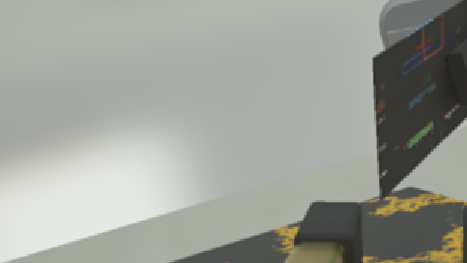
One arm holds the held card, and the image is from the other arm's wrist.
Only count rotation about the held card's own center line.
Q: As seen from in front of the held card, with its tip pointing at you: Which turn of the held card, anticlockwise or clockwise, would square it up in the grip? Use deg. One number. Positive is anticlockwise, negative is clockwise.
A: 15.1
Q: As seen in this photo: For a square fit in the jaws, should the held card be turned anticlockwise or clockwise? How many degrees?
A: anticlockwise, 15.1°
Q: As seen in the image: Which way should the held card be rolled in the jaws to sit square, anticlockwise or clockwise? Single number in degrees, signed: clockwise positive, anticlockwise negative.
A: -15.1
